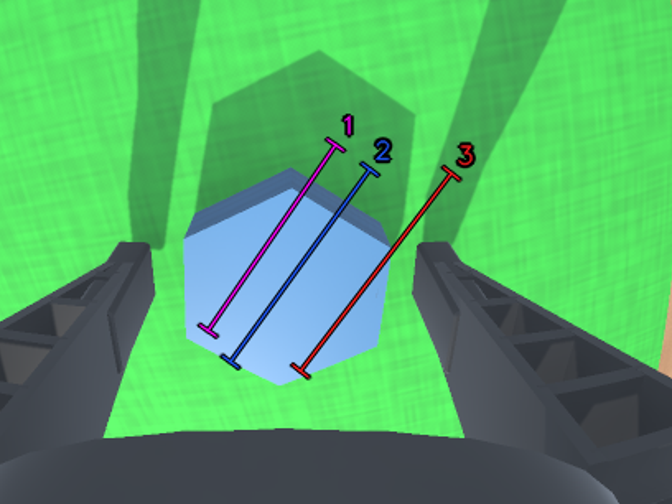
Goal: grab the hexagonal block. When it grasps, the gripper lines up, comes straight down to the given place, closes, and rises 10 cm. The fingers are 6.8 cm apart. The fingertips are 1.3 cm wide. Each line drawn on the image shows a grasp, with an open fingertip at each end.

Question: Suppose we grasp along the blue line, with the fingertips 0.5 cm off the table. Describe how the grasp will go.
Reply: It's held firmly, and lifts cleanly.
